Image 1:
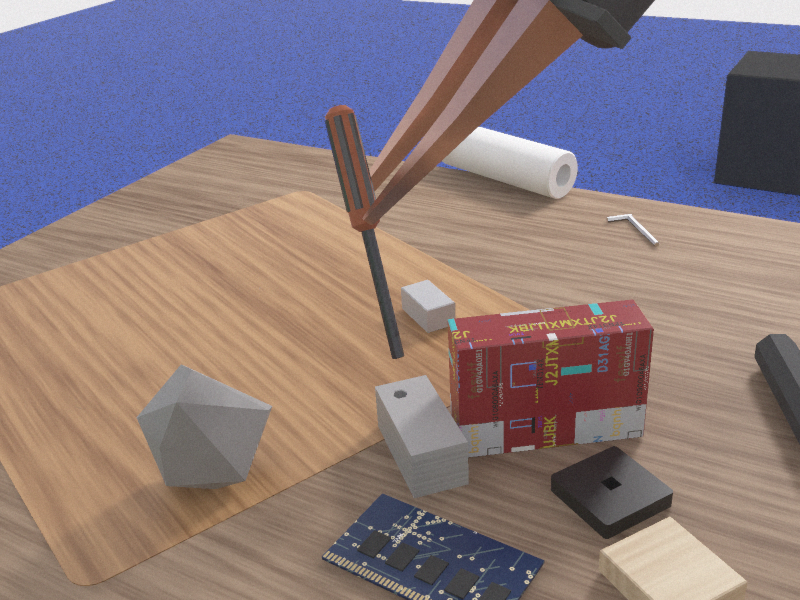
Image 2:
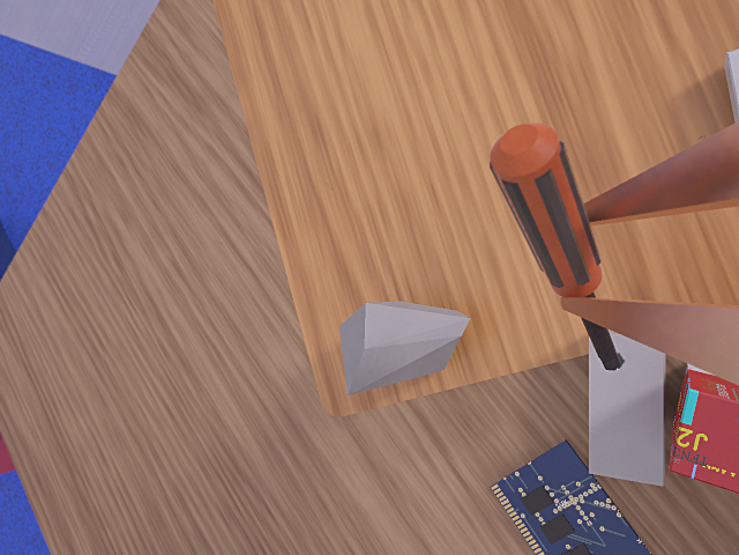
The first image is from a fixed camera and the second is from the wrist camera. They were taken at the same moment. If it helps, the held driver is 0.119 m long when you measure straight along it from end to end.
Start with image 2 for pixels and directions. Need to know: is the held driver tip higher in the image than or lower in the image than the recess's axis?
higher

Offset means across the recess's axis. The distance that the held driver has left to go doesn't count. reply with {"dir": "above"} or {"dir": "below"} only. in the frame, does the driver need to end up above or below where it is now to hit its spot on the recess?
{"dir": "below"}

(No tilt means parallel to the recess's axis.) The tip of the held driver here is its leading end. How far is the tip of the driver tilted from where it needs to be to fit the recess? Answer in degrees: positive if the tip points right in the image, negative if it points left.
+2°

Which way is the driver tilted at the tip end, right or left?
Right

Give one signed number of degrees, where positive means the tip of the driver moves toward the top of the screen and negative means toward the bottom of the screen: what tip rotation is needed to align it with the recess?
29

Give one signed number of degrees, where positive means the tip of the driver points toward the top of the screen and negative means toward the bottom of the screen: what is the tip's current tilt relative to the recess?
-29
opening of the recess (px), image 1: (399, 393)
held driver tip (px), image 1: (398, 357)
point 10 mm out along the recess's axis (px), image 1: (398, 376)
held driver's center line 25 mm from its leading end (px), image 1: (385, 305)
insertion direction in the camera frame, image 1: [0.06, 0.87, 0.49]
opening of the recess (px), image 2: (614, 360)
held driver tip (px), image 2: (611, 363)
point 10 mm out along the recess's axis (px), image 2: (611, 364)
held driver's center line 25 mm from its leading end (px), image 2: (599, 335)
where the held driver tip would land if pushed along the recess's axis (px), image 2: (617, 356)
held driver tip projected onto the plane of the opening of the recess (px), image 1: (400, 391)
